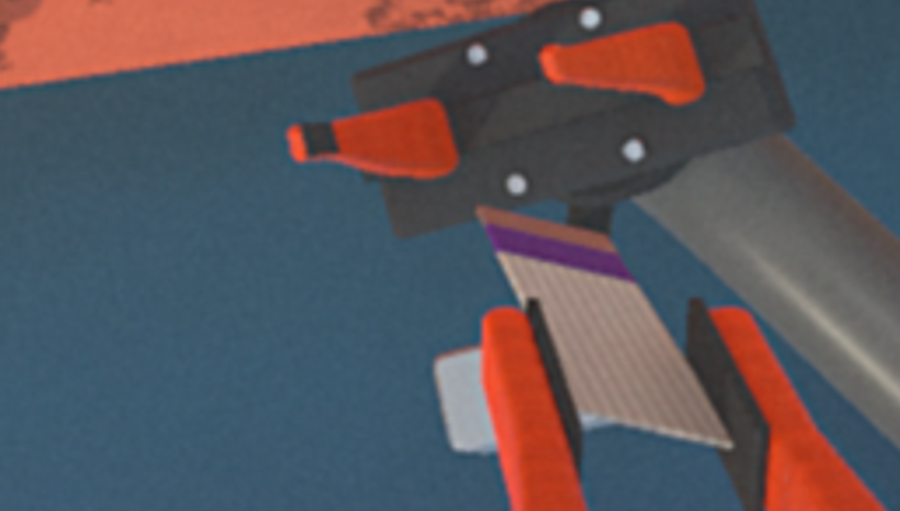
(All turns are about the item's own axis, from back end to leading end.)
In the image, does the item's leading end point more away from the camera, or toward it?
Away

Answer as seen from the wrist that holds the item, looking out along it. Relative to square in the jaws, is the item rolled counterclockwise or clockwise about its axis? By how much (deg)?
Clockwise, 15 deg
